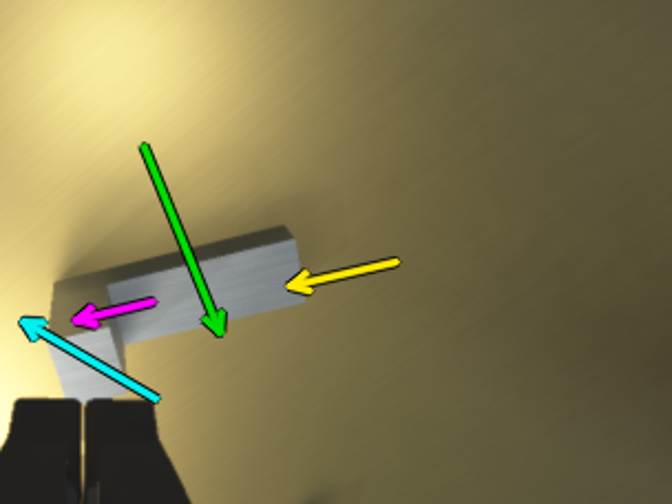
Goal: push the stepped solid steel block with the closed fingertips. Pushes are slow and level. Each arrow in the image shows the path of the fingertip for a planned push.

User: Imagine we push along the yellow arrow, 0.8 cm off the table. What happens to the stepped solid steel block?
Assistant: It slides along with almost no turn.
